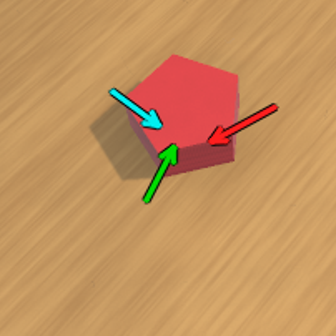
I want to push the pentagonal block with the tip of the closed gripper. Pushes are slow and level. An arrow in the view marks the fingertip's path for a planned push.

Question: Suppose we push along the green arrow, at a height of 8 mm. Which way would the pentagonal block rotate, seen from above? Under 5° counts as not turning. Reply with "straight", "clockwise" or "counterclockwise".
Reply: straight

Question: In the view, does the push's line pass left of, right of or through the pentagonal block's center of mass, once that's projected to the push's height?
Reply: Through it

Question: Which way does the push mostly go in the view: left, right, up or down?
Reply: up

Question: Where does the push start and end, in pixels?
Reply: From (146, 200) to (173, 147)
